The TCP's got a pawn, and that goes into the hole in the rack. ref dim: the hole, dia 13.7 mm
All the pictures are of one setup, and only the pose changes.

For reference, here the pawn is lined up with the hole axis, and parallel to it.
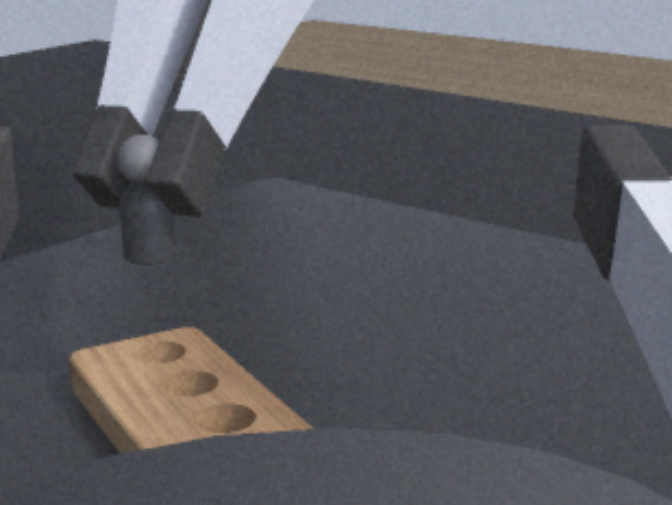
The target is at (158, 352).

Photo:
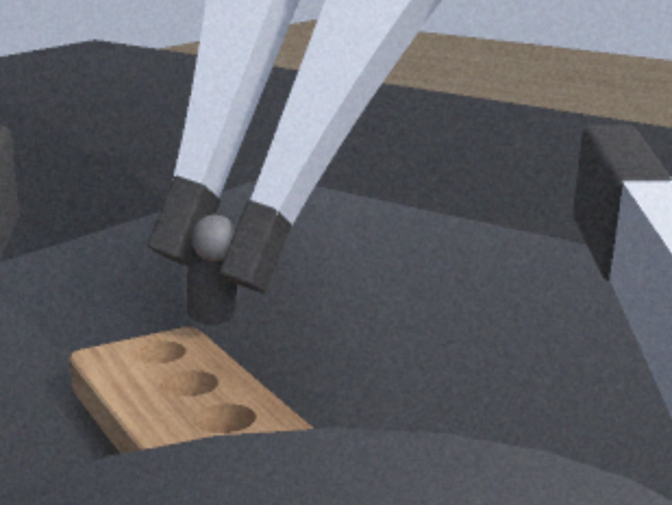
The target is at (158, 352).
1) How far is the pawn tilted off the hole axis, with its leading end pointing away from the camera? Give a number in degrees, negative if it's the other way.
19
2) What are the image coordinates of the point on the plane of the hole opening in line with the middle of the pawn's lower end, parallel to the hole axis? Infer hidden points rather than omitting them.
(211, 317)

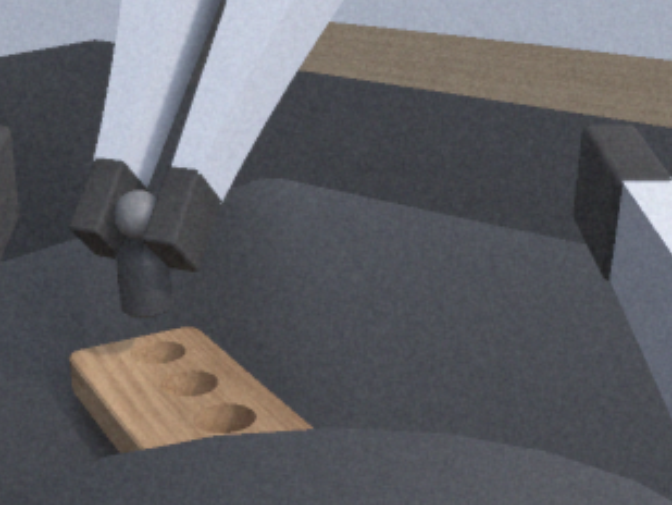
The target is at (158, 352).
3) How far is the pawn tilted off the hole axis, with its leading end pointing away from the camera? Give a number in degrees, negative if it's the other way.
0
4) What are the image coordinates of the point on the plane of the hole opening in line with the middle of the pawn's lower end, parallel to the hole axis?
(150, 351)

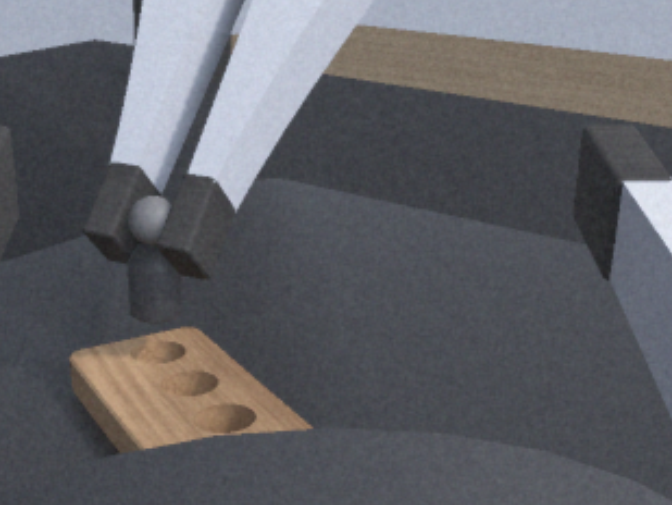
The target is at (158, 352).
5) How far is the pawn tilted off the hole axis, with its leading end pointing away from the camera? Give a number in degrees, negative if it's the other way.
2
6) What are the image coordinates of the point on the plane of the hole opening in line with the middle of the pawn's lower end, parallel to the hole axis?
(159, 352)

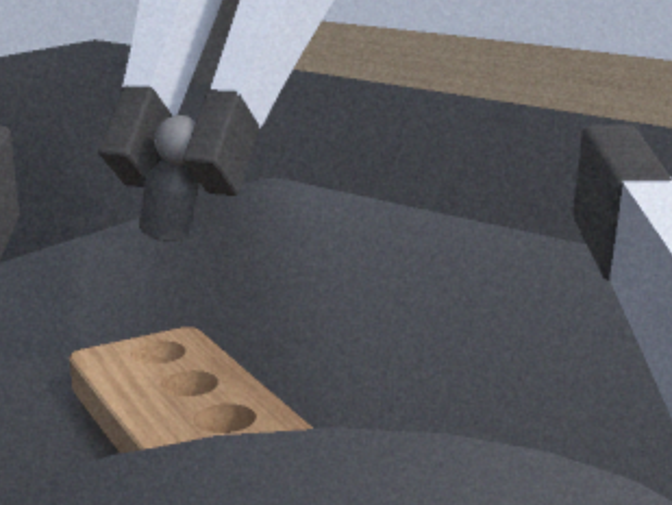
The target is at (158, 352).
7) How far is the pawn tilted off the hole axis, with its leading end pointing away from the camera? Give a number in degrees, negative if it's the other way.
8
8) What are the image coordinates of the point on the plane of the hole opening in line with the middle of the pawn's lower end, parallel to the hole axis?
(173, 339)

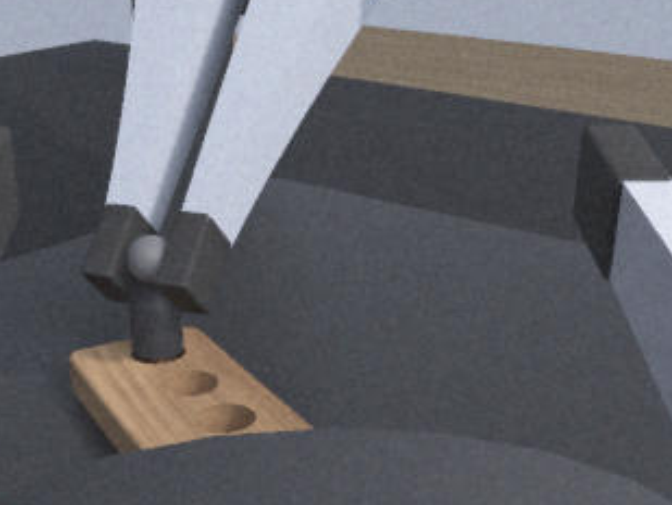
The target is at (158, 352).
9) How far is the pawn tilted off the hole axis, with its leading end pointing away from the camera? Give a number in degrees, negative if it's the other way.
0
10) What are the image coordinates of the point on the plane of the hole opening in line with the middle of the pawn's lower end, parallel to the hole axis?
(158, 352)

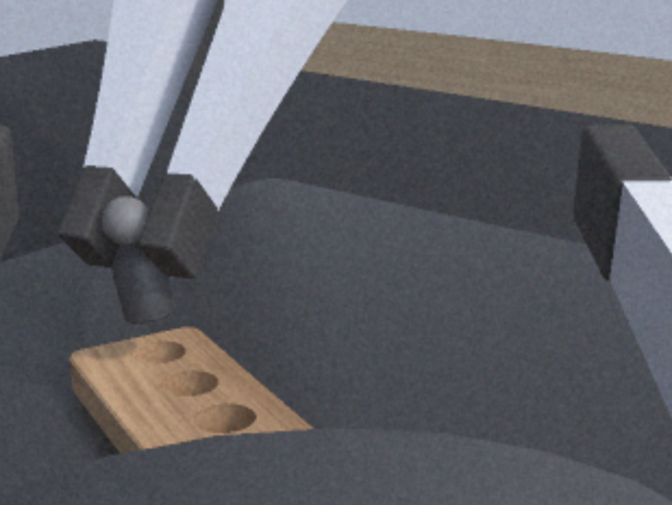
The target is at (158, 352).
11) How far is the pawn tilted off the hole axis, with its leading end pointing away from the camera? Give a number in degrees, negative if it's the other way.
-6
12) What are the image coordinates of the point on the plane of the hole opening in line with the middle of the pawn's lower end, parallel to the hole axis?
(154, 356)
